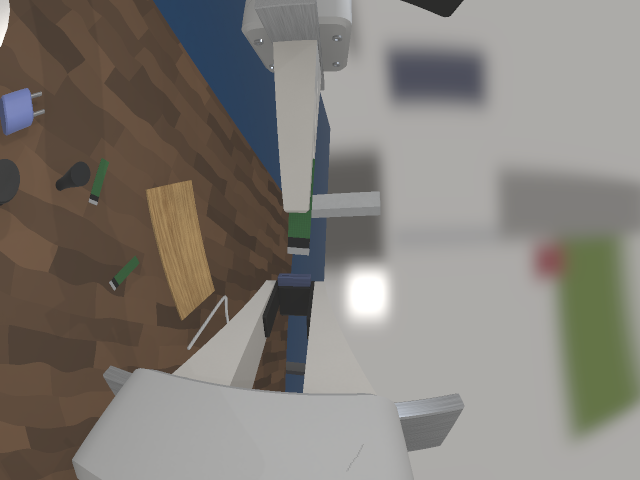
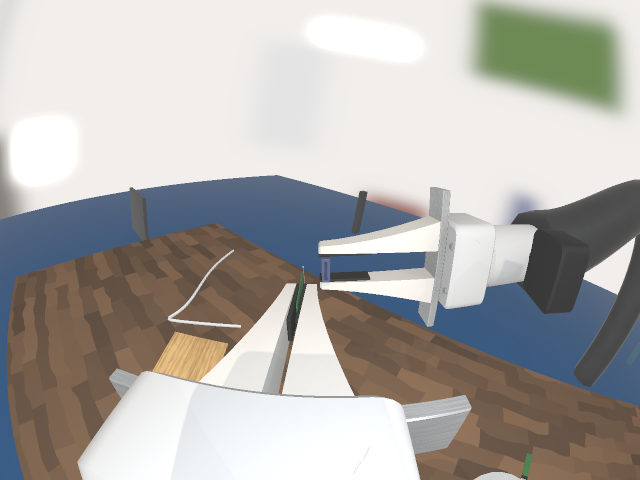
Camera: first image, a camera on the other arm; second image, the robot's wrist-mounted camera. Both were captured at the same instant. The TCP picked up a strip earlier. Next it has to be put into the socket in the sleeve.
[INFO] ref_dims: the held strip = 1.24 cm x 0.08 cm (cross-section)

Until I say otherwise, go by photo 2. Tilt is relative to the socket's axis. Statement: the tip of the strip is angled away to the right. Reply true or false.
false
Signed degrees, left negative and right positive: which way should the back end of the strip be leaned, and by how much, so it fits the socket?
-2°
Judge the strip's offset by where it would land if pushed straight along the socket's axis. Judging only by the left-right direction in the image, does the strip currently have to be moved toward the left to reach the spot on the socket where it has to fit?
No
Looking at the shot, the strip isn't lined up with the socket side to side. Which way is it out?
Left
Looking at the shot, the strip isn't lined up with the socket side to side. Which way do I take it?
Right
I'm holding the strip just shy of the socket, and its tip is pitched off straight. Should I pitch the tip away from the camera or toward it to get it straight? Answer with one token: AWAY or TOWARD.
TOWARD
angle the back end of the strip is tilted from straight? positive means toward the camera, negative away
+4°
